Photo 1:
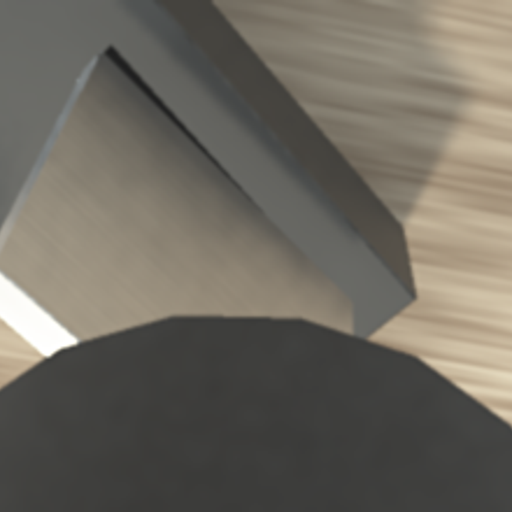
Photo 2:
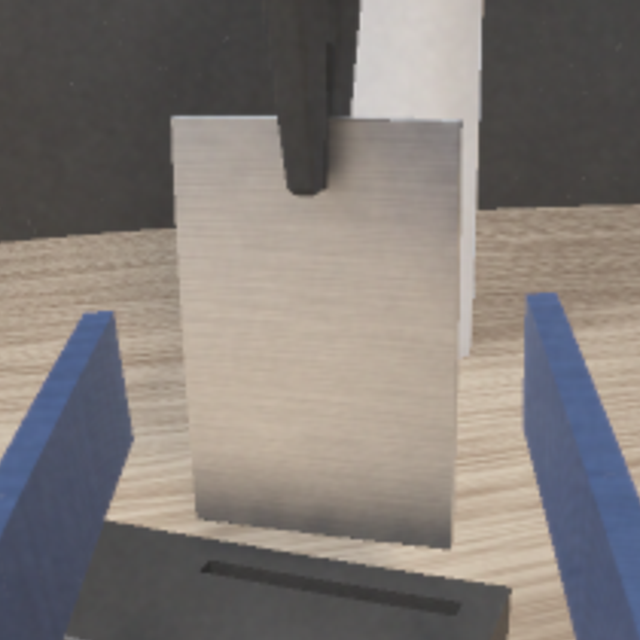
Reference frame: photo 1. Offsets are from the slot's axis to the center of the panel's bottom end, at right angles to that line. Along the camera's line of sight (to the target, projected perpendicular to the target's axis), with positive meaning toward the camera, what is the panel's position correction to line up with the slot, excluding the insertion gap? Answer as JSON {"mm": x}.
{"mm": -3.3}

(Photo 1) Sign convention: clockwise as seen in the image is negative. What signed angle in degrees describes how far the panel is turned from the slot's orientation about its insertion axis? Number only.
3
